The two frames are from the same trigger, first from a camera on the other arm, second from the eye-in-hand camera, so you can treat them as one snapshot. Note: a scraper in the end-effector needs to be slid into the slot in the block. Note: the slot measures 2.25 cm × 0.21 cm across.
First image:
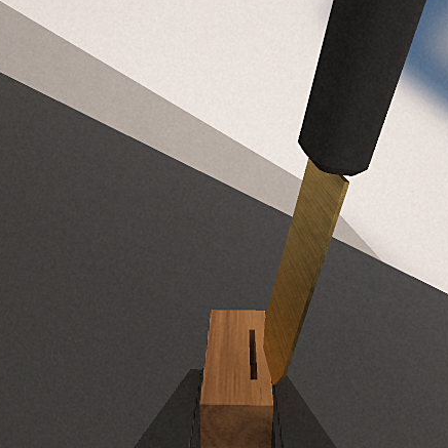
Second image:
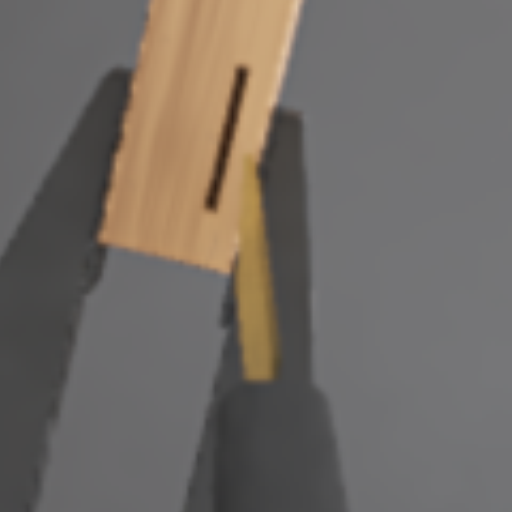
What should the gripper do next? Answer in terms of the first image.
Swing the scraper's back end 10° left and 4° farther from the camera, pivoting on its tip. Turn it 9° clockwise, as seen from its back end. Shift the scraper 4.9 mm left and 7.4 mm farther from the camera. Then guide it straight in.
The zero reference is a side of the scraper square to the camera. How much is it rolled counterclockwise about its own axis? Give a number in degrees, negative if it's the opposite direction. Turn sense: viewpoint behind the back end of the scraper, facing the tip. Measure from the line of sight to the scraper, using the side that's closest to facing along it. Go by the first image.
25
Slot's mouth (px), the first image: (252, 352)
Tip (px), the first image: (268, 365)
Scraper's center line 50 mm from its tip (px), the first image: (312, 216)
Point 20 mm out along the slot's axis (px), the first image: (254, 298)
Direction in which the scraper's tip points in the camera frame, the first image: [-0.17, 0.87, 0.46]
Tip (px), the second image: (242, 200)
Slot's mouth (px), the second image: (226, 139)
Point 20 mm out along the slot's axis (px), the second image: (211, 179)
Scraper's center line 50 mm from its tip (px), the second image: (262, 378)
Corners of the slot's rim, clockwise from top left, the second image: (236, 63), (250, 67), (216, 213), (202, 209)
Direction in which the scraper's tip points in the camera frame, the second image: [-0.11, -0.42, 0.90]
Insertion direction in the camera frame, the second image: [0.03, -0.31, 0.95]
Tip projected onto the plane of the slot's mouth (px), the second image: (244, 196)
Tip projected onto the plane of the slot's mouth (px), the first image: (268, 370)
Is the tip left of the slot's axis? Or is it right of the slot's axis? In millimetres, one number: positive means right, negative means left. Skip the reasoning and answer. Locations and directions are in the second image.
5.1
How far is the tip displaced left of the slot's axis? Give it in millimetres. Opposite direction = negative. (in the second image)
-5.1
